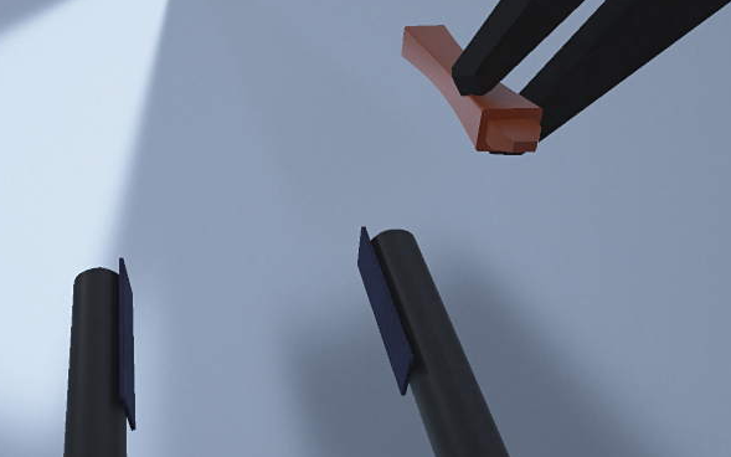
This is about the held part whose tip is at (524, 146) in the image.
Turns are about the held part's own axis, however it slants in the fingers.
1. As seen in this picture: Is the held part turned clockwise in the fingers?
yes
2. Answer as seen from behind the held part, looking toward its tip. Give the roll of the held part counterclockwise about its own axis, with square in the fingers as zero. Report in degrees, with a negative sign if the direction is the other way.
31
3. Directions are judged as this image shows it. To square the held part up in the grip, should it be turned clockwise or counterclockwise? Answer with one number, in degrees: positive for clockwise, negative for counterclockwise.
-31
